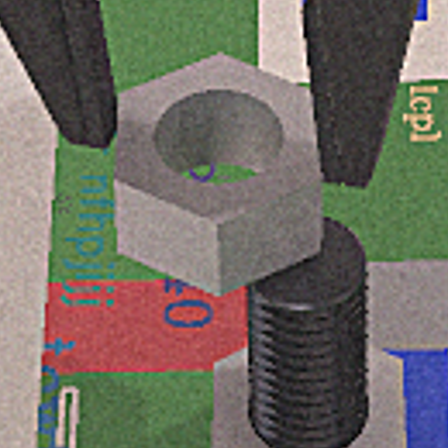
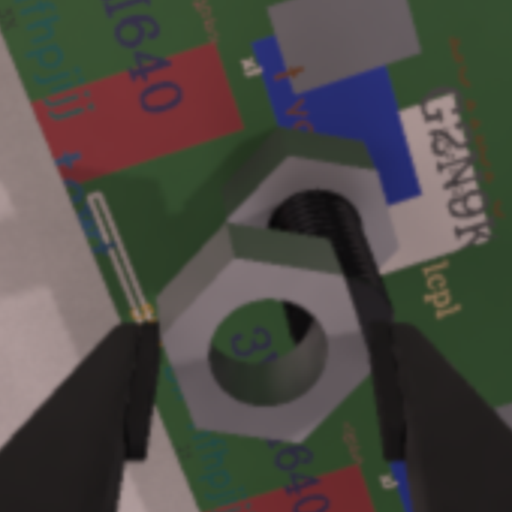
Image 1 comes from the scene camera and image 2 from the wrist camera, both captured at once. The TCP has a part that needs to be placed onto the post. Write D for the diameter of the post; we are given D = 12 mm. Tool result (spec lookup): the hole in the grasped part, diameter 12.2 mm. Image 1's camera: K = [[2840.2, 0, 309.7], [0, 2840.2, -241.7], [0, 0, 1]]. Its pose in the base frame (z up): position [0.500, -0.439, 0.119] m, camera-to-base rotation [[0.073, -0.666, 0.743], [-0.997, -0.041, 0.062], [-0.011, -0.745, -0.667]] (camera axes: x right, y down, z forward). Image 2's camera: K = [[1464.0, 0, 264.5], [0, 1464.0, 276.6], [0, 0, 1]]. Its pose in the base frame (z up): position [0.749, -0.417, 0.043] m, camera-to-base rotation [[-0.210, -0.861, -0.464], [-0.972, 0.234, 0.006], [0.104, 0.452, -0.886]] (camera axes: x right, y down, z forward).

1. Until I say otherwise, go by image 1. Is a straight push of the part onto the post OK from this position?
Not yet. Swing the part's tail end 4° toward the viewer, pivoting on its leading end. Shift the part 8.0 mm to the right and 5.6 mm toward the viewer. Then slide it straight on.
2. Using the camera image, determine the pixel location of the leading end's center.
[219, 210]
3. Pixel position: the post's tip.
[305, 259]
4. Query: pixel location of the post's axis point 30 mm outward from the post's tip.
[302, 44]
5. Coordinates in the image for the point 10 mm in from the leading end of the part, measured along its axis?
[218, 137]
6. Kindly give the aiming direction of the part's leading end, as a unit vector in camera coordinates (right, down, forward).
[-0.01, 0.79, 0.62]
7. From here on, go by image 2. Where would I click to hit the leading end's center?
[258, 311]
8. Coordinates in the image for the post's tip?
[343, 326]
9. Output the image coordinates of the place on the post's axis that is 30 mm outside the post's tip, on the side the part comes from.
[392, 484]
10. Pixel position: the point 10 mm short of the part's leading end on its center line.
[268, 352]
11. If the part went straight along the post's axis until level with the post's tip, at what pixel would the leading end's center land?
[257, 308]
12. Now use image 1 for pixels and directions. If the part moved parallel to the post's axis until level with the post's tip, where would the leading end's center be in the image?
[220, 215]
